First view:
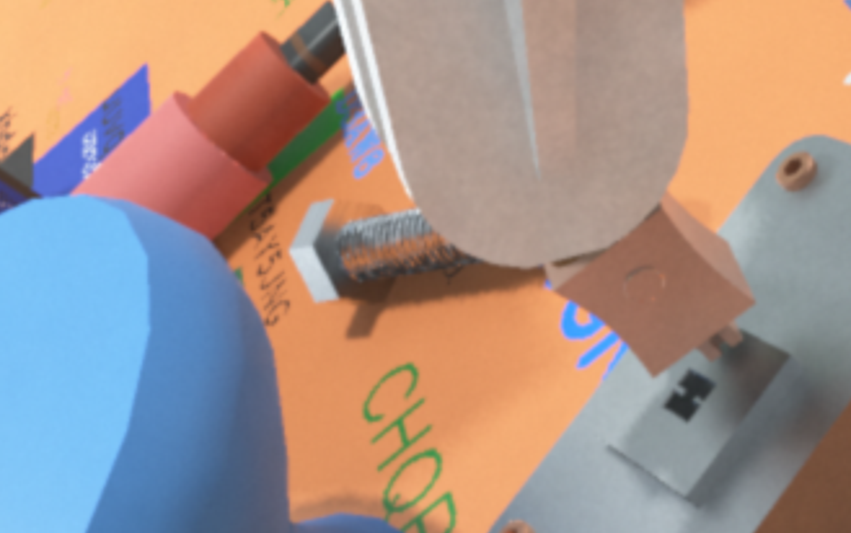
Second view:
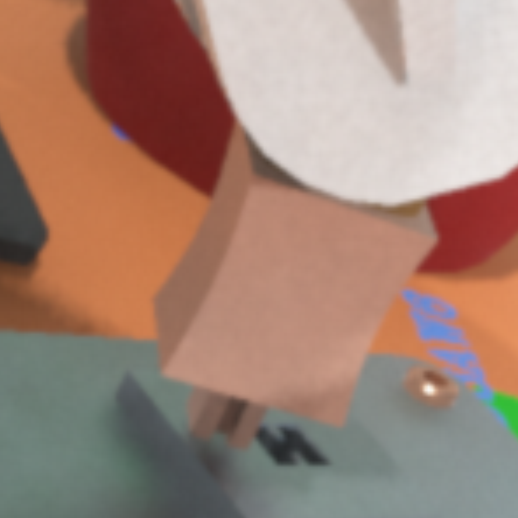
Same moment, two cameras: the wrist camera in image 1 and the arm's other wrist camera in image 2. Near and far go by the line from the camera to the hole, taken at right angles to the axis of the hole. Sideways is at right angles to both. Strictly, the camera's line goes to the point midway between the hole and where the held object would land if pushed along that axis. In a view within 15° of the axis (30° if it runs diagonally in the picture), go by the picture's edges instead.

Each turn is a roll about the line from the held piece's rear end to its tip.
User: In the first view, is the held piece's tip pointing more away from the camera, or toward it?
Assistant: Away

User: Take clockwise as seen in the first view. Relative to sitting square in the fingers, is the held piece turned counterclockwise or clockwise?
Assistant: Clockwise
